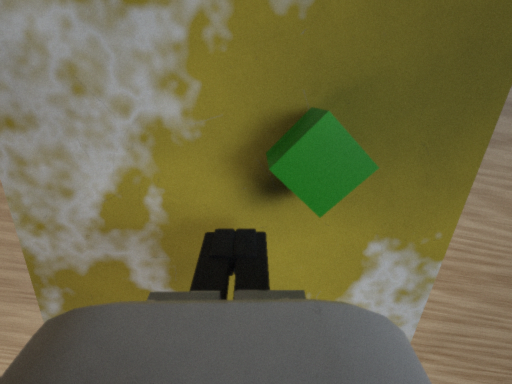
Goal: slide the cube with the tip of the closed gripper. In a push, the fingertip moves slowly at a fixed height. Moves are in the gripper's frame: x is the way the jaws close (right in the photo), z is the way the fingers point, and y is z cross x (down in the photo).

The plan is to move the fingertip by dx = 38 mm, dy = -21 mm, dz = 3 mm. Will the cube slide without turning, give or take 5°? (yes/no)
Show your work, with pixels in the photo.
The push goes from (236, 238) to (316, 195).
In the photo, it goes mostly right.
The center of mass is at (315, 159). Projected to the push's height, it's at (318, 162).
The push's line passes below the center of mass.
Pushing right, below the center of mass, turns it counterclockwise.
Answer: no
